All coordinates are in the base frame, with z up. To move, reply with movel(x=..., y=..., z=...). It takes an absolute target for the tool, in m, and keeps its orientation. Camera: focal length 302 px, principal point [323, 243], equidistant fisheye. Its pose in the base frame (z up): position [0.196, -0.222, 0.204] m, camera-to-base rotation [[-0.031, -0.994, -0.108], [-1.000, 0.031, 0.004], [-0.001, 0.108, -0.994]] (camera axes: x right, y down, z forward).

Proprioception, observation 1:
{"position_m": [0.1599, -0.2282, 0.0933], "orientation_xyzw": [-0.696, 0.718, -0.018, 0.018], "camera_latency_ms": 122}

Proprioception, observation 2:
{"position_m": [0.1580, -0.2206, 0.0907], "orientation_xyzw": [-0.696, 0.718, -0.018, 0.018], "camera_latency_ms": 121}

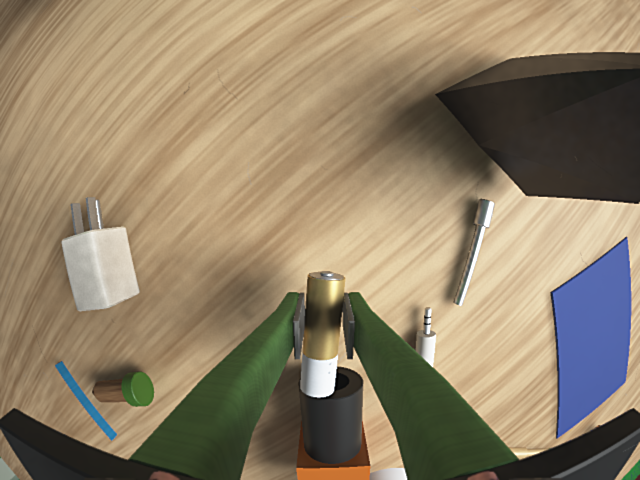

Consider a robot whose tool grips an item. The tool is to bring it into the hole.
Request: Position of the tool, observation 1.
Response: [0.1599, -0.2282, 0.0933]
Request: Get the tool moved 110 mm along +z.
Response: movel(x=0.1580, y=-0.2206, z=0.2007)
